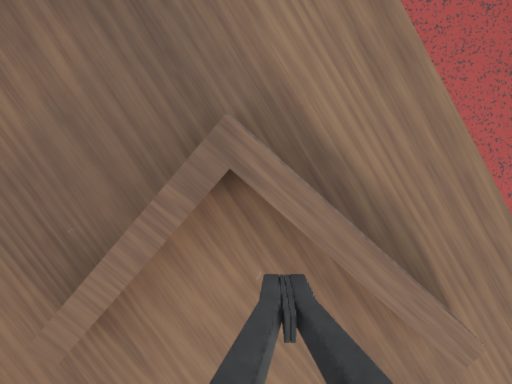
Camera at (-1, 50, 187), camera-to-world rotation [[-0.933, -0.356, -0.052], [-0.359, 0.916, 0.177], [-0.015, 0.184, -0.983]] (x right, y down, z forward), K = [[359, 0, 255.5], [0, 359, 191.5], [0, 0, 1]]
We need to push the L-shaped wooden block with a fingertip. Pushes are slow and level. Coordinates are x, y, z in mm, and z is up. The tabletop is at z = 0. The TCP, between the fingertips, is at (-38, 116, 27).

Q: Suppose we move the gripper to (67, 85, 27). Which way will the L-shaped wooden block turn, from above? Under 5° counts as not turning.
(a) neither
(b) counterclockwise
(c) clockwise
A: a
